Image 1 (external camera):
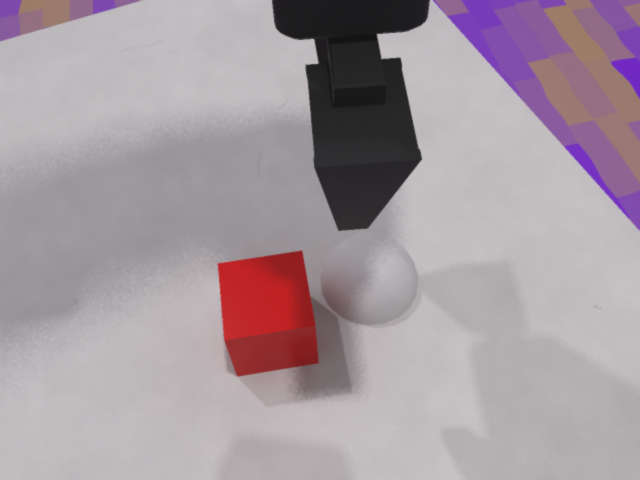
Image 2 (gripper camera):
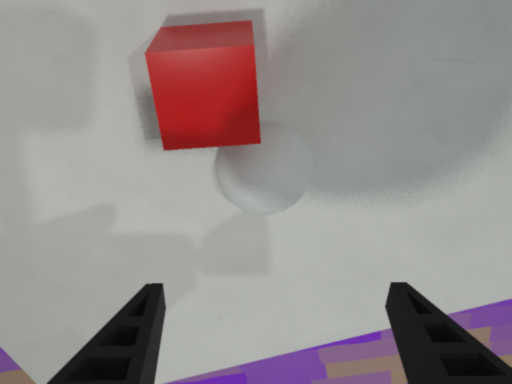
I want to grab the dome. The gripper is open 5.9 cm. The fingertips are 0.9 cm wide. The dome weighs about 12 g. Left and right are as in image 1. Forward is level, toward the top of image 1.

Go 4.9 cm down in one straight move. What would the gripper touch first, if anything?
Nothing
